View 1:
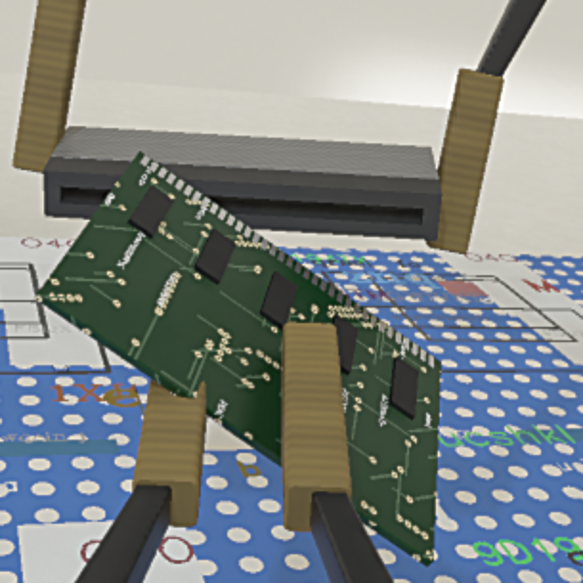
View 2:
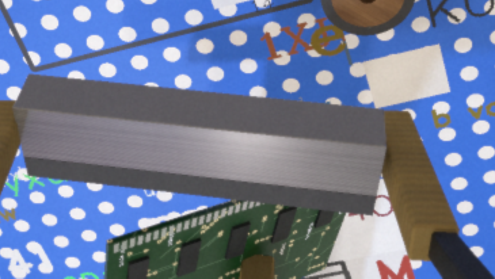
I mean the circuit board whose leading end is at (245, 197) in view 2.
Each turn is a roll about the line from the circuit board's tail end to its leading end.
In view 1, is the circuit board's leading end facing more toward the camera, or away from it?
Away

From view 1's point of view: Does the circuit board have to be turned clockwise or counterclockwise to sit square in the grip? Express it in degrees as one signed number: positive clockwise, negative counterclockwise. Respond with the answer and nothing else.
-32

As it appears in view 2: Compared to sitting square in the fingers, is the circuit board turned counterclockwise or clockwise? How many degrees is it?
Counterclockwise, 32 degrees

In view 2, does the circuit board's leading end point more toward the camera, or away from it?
Toward

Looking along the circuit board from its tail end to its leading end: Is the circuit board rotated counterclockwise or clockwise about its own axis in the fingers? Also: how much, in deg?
Clockwise, 32 degrees

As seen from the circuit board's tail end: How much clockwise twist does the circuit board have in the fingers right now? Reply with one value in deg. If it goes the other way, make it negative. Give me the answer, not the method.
32
